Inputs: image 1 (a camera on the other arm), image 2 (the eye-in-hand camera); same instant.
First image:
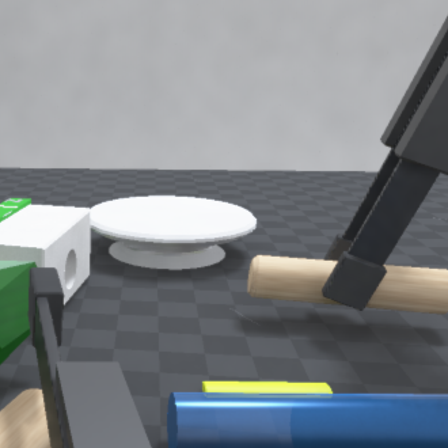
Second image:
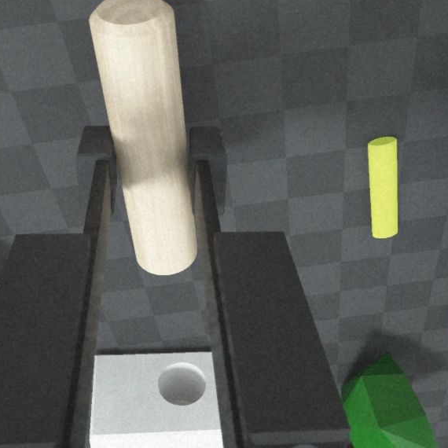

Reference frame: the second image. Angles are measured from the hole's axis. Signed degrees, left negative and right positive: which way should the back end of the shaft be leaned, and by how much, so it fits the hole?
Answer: +6°
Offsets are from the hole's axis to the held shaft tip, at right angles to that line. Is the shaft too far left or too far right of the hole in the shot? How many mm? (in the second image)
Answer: Left, 6.4 mm
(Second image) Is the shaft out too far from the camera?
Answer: No
